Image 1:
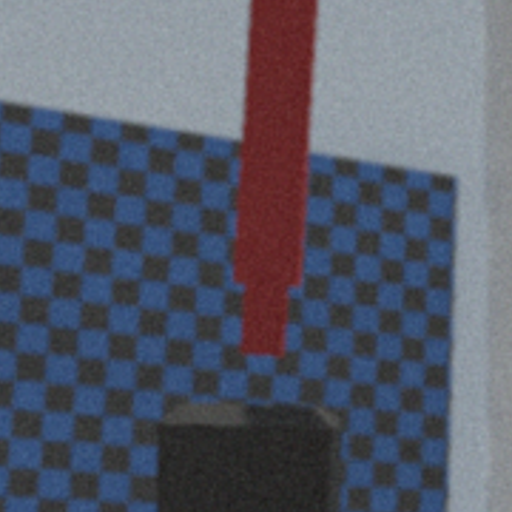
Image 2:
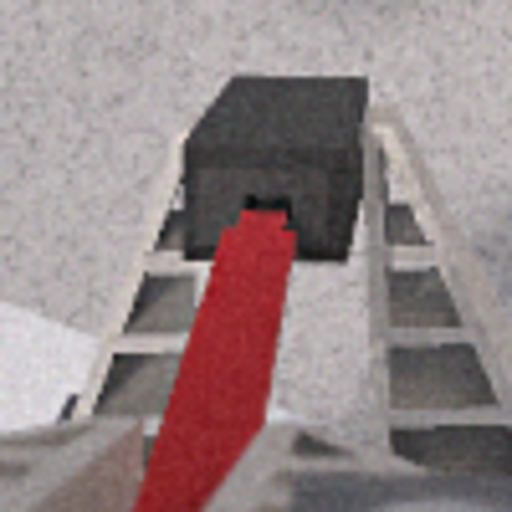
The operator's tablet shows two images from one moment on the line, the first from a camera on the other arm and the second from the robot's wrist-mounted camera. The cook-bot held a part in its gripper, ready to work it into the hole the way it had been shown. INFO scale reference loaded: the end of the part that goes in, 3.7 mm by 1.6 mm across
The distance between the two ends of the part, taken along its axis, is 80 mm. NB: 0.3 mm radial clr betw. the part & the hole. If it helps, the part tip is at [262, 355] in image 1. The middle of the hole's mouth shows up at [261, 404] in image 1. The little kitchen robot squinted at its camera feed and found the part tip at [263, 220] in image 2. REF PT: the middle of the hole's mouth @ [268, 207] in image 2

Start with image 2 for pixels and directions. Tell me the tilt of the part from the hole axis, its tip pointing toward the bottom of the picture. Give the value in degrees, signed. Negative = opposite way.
0
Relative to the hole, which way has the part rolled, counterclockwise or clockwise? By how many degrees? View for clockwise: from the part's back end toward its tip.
Can't tell exactly from this view: somewhere between 18° clockwise and 12° counterclockwise. A closer look or another angle would help.
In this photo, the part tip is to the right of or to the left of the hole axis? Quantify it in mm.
0 mm
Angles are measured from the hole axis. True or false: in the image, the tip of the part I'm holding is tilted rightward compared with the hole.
False
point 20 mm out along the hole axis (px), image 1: [265, 177]
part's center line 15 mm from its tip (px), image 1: [273, 184]
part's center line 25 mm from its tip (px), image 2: [242, 306]
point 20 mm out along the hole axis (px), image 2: [242, 269]
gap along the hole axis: 4 mm
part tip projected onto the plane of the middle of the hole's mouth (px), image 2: [269, 208]
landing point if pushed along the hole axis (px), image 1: [261, 404]
